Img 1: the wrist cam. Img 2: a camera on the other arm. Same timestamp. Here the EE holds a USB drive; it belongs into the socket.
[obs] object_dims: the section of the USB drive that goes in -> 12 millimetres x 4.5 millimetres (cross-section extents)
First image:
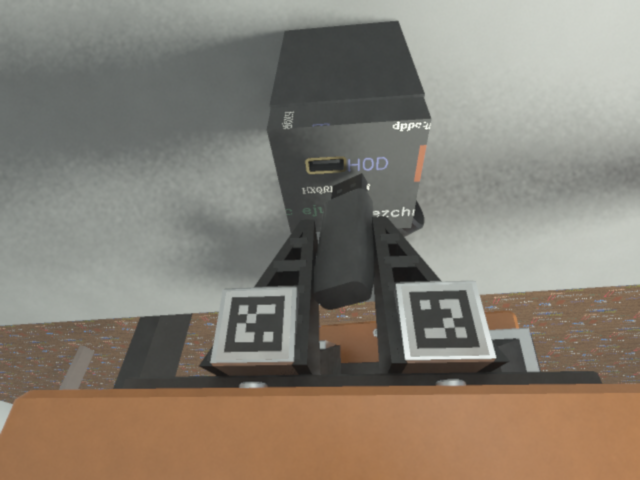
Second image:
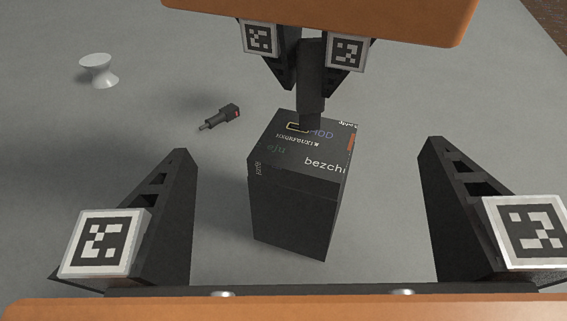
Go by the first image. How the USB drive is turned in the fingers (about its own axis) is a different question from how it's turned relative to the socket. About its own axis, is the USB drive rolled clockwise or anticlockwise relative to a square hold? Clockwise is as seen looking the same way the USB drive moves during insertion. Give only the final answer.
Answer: anticlockwise
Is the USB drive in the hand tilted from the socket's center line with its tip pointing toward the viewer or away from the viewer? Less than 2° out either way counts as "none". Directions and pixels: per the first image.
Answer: away
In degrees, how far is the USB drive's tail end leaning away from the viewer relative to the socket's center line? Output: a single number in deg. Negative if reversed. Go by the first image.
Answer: -7.9
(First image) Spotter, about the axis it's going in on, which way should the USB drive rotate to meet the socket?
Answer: Clockwise
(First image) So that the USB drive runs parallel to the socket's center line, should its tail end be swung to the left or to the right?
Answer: right
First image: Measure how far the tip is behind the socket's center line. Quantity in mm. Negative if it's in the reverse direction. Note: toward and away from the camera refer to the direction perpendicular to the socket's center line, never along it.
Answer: +5
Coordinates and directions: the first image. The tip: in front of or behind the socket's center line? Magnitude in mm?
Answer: behind, 5 mm
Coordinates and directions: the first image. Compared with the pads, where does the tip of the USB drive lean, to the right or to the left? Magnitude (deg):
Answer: right, 4.6°
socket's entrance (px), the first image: [326, 165]
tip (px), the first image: [349, 183]
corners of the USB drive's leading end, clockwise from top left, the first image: [332, 185], [362, 172], [367, 182], [338, 194]
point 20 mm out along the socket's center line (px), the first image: [326, 205]
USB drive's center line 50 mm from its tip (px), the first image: [341, 295]
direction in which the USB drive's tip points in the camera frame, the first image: [0.10, -0.68, 0.72]
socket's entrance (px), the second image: [298, 127]
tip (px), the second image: [309, 128]
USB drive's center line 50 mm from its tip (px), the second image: [312, 40]
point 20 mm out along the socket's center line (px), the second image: [299, 99]
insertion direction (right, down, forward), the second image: [-0.01, 0.71, 0.70]
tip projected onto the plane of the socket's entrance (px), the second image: [308, 135]
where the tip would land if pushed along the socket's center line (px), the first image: [349, 174]
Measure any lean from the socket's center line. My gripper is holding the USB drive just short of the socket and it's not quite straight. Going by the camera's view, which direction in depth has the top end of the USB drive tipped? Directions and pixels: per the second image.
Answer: Away from the camera
